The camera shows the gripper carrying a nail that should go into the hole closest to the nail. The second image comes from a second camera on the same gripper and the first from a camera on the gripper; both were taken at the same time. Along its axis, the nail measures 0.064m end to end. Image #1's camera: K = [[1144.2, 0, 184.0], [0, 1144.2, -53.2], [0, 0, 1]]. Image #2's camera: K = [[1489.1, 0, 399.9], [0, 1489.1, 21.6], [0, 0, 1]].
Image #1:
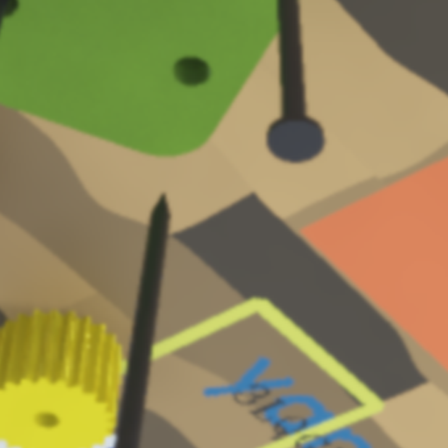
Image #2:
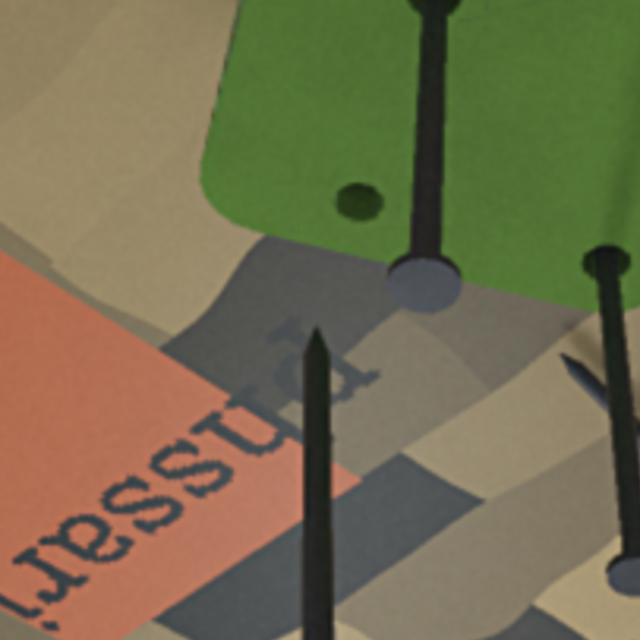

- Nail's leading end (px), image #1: (163, 193)
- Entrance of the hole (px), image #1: (191, 72)
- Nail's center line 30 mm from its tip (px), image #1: (137, 375)
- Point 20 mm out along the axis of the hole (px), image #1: (185, 170)
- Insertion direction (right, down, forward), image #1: [0.04, -0.57, 0.82]
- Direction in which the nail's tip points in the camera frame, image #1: [0.08, -0.49, 0.87]
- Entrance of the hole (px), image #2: (358, 202)
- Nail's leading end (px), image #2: (316, 327)
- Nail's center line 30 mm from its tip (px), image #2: (317, 574)
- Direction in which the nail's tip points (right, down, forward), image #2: [-0.05, -0.52, 0.85]
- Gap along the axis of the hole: 21.8 mm
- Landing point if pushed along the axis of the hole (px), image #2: (333, 185)
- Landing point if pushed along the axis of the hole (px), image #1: (171, 84)
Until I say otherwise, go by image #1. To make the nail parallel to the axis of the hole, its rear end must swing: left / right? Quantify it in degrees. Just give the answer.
Right, 2.7°
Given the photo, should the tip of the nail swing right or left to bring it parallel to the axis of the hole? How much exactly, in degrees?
Left, 2.7°
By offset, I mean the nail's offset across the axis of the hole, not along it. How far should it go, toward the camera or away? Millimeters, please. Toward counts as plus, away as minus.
+2.7 mm
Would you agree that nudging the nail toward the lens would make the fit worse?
No
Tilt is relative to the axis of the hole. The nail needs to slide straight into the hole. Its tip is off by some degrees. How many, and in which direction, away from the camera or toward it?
5.6 degrees, away from the camera.
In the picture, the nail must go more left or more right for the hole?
More right
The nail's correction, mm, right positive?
2.7 mm
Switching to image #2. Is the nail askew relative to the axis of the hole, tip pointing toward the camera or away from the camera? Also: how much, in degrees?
Away, 3.7°
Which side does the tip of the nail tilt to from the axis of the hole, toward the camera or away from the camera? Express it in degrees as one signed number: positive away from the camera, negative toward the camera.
+3.7
